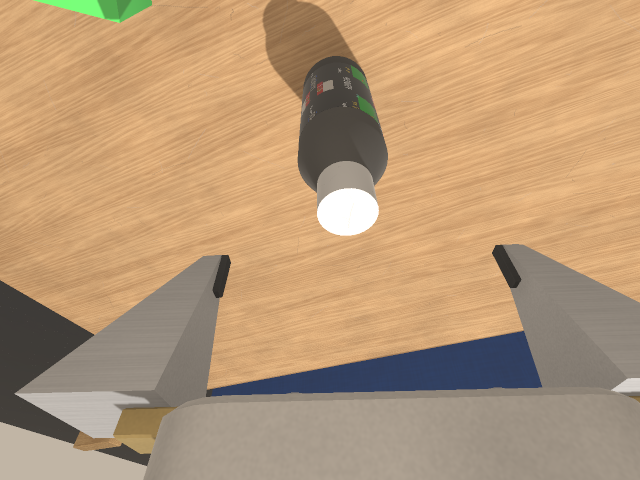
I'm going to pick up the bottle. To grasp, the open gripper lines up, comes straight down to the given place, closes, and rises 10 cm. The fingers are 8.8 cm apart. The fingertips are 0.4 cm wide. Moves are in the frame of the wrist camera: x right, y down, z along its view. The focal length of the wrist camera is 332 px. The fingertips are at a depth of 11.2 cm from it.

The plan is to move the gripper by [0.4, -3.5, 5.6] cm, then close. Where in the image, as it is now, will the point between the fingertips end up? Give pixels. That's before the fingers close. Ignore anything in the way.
[354, 178]

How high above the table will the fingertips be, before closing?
12.0 cm

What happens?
It's held firmly, and lifts cleanly.
